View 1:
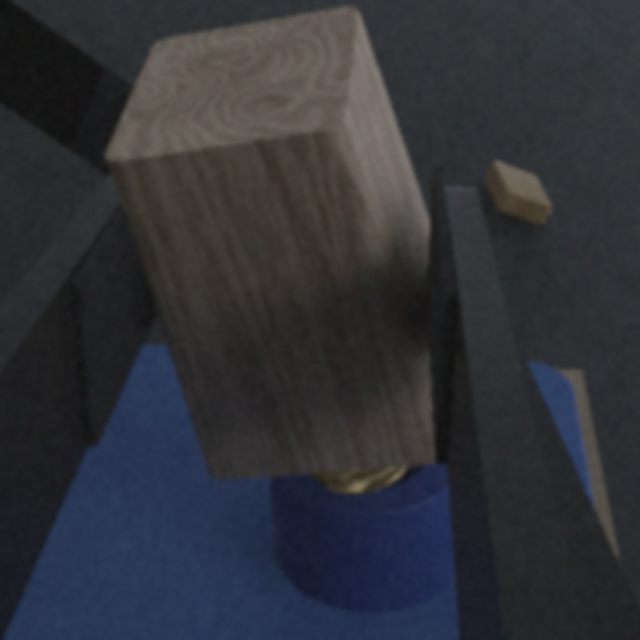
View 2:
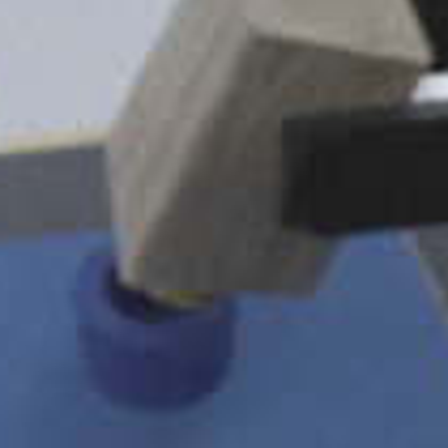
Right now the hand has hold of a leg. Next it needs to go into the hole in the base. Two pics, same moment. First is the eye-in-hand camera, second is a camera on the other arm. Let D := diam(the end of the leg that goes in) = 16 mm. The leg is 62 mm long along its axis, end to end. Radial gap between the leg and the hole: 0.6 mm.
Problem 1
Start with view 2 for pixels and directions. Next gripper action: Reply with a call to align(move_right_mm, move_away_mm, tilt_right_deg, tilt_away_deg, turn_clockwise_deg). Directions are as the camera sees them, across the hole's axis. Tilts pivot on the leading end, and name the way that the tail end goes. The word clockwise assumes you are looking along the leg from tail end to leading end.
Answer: align(-4.2, -0.3, -17, 8, 0)
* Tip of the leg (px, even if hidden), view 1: (362,451)
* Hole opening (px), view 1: (367,447)
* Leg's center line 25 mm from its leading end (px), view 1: (320,325)
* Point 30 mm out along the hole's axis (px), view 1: (364,262)
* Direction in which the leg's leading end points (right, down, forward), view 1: [0.24, 0.79, 0.56]
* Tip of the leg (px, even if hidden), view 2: (178,272)
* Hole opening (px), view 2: (154,284)
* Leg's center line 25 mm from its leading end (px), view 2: (226,175)
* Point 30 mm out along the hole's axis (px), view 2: (152,143)
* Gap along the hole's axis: 2.4 mm
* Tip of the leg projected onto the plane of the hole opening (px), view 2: (178,282)
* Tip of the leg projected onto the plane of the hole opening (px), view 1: (362,465)
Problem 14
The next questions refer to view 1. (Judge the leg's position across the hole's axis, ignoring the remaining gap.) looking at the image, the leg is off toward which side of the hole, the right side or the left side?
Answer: the left side
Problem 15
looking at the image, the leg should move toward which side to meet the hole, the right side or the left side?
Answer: the right side
